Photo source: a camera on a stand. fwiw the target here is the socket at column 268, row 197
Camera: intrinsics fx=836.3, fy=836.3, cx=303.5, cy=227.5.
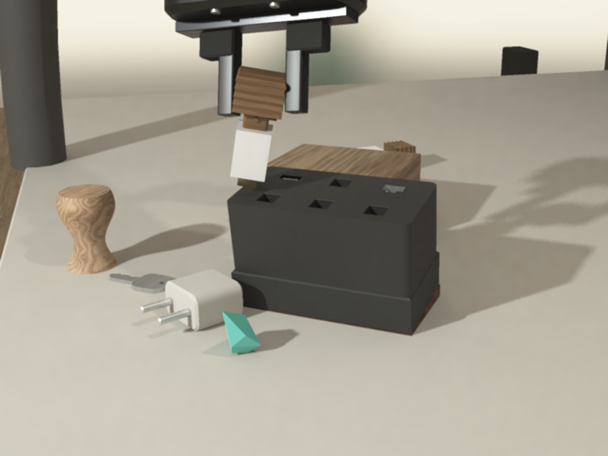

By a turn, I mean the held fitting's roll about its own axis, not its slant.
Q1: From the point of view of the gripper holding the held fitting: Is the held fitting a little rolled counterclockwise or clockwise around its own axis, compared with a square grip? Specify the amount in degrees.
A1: 22 degrees counterclockwise
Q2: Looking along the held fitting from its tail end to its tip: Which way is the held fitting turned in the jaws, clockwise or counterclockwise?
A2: Counterclockwise
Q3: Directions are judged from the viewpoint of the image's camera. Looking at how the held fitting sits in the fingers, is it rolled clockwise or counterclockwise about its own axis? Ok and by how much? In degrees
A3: 22 degrees counterclockwise
